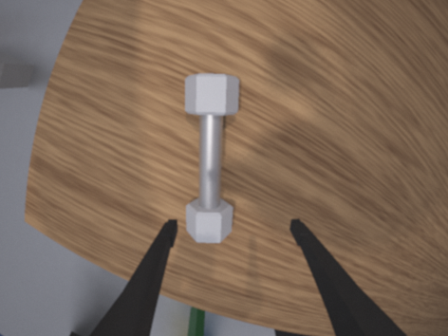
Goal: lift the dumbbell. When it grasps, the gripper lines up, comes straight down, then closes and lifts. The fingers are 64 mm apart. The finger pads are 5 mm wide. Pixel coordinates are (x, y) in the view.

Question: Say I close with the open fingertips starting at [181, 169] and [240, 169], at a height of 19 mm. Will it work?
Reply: Yes
